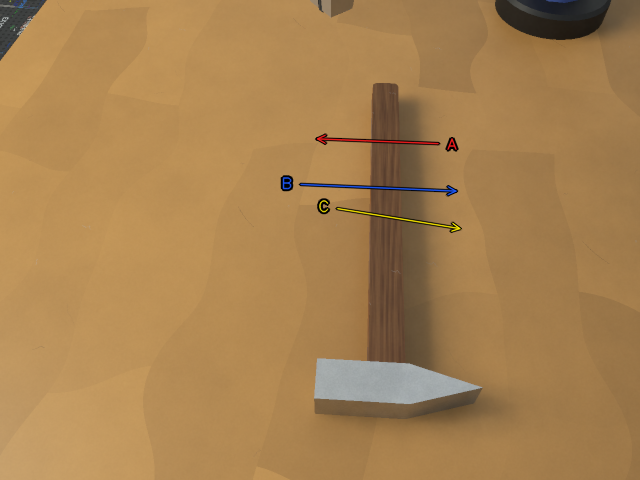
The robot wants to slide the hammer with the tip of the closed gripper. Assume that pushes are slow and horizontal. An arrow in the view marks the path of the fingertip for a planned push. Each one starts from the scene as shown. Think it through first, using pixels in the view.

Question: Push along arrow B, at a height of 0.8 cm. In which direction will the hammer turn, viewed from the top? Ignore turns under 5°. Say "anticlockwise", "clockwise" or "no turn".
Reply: Center of mass: (381, 355)
Path: (300, 184) to (455, 191)
Looking along the push, its line passes 11.4 cm left of the center of mass.
Pushing on the left turns it clockwise.
Answer: clockwise

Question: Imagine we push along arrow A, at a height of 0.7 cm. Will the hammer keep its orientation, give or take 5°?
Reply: Center of mass: (381, 355)
Path: (438, 143) to (317, 138)
Looking along the push, its line passes 15.8 cm right of the center of mass.
Pushing on the right turns it counterclockwise.
Answer: No.
